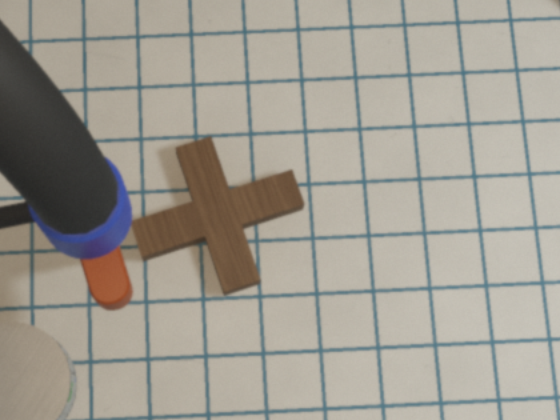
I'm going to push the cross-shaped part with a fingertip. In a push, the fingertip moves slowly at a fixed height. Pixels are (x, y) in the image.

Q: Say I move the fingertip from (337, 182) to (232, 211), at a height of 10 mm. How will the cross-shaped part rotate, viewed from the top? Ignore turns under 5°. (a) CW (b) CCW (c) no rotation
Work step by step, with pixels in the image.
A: In the image, it goes mostly left.
The center of mass is at (217, 215).
The push's line passes through the center of mass.
Pushing left, through the center of mass, slides it with almost no turn.
Answer: c
